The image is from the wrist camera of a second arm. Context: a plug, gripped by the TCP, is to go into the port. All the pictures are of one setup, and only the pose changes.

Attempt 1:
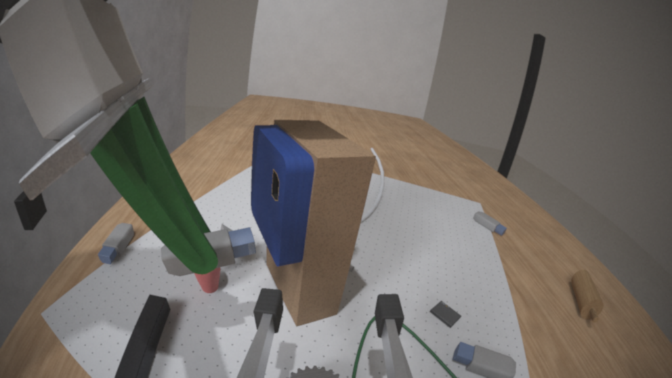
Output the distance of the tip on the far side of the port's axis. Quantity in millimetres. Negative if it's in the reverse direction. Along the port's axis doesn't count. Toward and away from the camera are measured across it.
18
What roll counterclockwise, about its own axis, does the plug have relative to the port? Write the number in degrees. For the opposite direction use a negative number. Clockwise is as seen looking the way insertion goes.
-8
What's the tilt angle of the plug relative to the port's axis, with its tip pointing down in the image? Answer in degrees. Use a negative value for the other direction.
-5
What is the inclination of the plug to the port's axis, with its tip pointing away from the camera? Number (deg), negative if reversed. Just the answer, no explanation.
-4
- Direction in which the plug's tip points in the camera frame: [0.88, -0.18, 0.43]

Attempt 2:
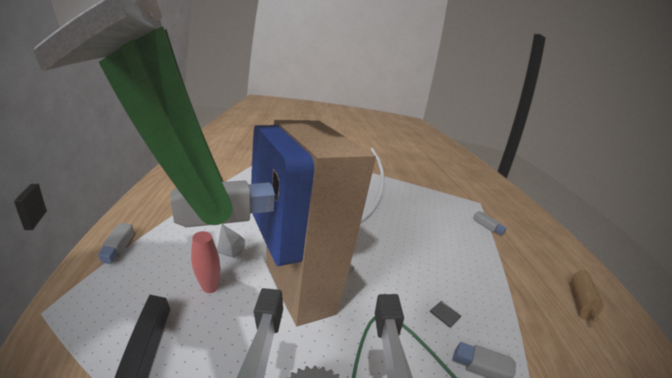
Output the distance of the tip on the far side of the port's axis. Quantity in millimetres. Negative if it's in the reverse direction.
3
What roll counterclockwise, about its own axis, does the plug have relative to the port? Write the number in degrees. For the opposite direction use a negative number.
0
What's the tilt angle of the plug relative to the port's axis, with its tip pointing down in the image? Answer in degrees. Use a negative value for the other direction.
1
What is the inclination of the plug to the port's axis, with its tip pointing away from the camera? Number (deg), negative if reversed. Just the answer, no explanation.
-1
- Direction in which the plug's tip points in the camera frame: [0.88, -0.07, 0.46]

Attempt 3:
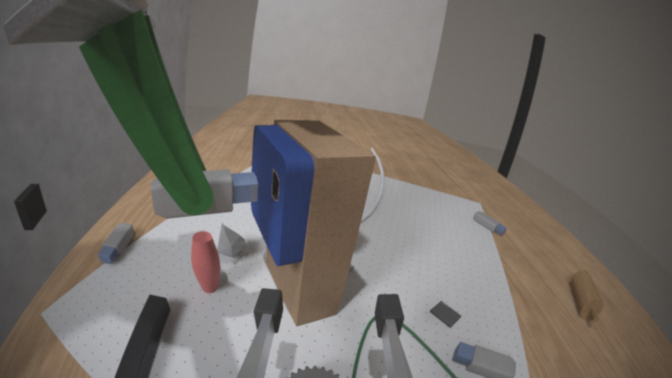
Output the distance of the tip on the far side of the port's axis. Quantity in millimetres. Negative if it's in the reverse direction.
0
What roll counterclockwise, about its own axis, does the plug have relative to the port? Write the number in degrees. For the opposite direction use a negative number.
0
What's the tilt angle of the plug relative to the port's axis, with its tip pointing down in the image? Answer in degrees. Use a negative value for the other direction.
0
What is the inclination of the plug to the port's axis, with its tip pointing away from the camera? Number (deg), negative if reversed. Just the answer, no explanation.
0
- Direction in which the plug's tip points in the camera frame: [0.87, -0.08, 0.49]

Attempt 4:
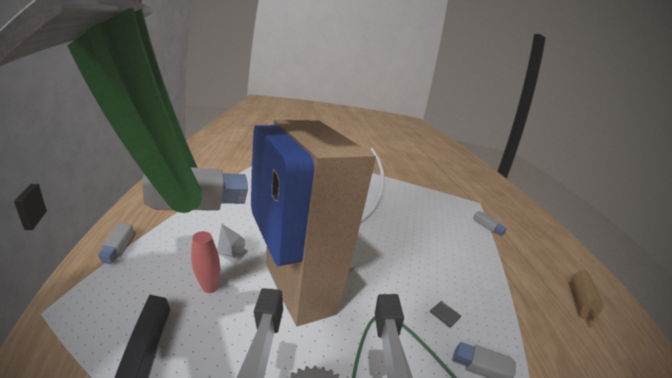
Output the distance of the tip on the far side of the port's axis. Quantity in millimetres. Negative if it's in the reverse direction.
4
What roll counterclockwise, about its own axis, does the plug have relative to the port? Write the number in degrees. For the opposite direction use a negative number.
-12
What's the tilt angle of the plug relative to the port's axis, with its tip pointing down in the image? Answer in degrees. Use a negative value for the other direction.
6
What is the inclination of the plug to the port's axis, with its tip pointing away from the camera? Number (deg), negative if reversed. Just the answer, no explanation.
4
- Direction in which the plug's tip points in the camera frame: [0.84, 0.02, 0.54]

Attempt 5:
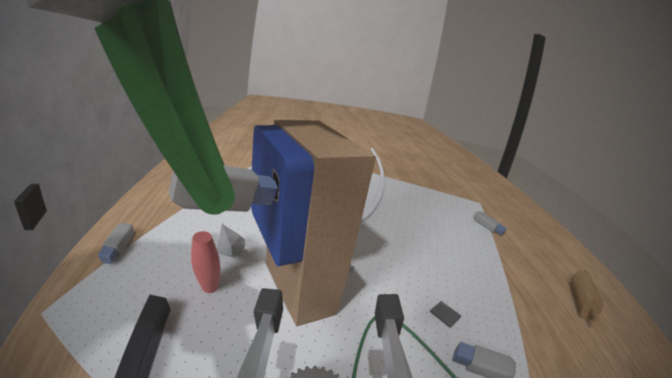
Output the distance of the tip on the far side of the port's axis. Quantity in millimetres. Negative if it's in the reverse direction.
2
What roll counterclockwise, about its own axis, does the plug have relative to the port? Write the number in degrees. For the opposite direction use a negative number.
0
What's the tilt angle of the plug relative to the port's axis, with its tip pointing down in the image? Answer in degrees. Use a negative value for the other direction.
9
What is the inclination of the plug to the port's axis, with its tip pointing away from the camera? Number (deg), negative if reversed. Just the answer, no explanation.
19
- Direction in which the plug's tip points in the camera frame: [0.67, 0.08, 0.74]
